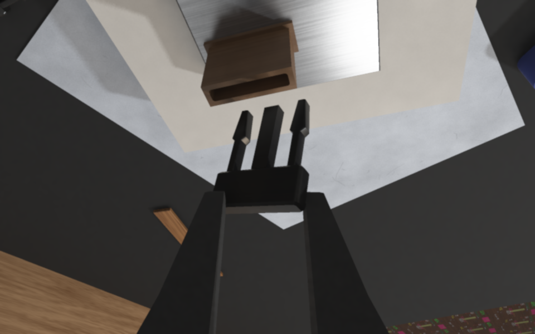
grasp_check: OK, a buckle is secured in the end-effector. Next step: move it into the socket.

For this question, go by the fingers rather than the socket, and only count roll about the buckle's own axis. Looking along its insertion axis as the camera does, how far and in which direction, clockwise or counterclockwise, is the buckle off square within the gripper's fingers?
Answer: It's 29.0° counterclockwise off square in the fingers.

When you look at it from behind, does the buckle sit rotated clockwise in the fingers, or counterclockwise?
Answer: counterclockwise

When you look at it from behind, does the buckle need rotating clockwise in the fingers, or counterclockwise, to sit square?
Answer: clockwise

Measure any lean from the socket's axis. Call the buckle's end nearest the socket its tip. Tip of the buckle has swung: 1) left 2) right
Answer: 2

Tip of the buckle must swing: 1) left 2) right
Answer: 1

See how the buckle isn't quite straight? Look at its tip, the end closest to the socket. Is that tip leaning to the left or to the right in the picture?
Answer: Right

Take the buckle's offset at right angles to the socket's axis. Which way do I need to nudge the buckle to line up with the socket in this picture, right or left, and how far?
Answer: Left, 10.9 mm

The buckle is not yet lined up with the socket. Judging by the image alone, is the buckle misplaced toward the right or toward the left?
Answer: Toward the right

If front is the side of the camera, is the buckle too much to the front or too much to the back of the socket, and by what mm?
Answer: Too much to the back, 4.7 mm.

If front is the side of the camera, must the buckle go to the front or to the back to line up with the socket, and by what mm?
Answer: To the front, 4.7 mm.

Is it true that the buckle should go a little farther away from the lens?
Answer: No

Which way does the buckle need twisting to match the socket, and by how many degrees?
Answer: Clockwise, 12.2°

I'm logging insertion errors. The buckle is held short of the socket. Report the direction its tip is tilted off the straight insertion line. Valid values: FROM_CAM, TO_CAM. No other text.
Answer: TO_CAM

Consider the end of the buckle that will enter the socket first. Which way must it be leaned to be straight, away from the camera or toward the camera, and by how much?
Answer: Away from the camera, 13.8°

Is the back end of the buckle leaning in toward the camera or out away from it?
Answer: away
